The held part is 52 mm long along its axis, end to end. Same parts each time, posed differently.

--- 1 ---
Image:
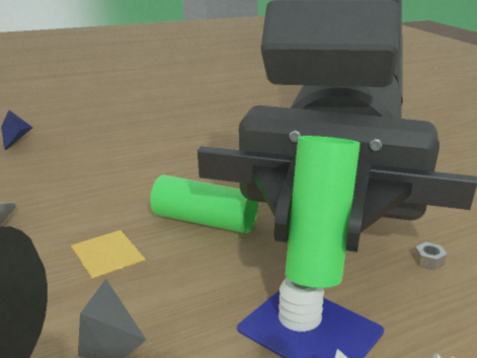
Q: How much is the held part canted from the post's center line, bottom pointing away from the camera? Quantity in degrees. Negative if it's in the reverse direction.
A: -16
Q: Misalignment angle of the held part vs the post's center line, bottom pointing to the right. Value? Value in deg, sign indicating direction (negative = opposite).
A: -2
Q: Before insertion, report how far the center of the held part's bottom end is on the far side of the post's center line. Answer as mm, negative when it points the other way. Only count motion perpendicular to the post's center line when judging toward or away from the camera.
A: -1.6
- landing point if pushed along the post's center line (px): [312, 285]
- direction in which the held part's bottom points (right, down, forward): [-0.09, 0.95, 0.29]
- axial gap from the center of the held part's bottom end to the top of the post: 4.1 mm

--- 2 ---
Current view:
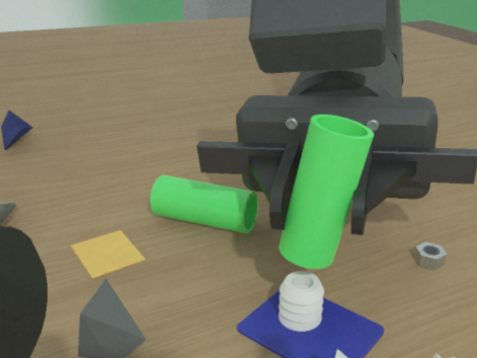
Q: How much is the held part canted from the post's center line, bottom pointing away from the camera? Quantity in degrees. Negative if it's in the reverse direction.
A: -3
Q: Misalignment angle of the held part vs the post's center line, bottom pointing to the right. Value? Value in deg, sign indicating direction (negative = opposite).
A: -10
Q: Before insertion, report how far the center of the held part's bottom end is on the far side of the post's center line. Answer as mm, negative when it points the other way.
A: +6.2
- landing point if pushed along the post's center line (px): [304, 272]
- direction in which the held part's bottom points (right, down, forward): [-0.21, 0.84, 0.49]
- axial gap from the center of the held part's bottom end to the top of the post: 9.6 mm

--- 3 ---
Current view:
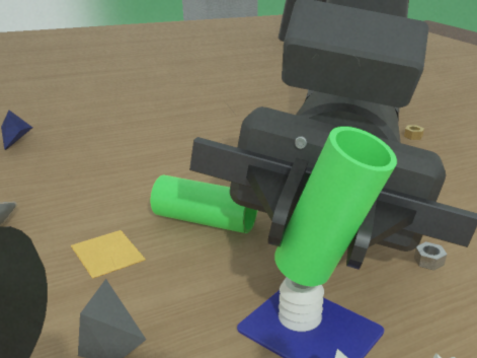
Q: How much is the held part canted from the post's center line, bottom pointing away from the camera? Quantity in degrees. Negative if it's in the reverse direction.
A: +8
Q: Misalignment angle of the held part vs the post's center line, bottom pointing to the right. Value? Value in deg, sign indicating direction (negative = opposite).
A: -18
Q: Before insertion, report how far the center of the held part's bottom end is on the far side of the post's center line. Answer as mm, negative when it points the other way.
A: -6.4
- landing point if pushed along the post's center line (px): [300, 292]
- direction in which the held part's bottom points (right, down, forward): [-0.32, 0.70, 0.63]
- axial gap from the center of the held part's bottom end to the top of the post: 13.4 mm

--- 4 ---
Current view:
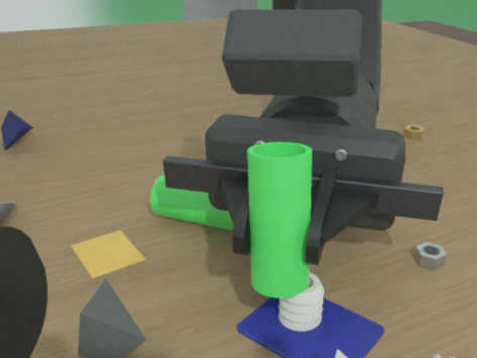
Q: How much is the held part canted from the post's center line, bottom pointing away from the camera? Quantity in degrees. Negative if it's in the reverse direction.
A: -8
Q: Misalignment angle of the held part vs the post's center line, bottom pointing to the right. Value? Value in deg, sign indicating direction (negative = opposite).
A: +2
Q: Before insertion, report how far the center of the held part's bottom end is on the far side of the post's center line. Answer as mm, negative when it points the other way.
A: -3.9
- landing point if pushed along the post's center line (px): [280, 286]
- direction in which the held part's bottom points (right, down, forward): [0.00, 0.91, 0.42]
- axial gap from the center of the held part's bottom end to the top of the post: 1.8 mm

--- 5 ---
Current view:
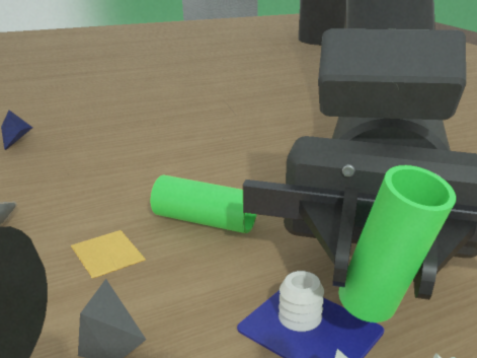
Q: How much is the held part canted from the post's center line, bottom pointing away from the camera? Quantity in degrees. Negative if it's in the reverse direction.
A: +8
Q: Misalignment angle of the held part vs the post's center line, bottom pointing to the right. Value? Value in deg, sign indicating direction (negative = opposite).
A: -11
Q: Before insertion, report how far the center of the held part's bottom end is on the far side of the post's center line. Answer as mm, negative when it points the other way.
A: -8.6
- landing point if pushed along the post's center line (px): [366, 304]
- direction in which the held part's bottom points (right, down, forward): [-0.19, 0.73, 0.66]
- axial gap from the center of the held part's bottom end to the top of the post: 2.6 mm
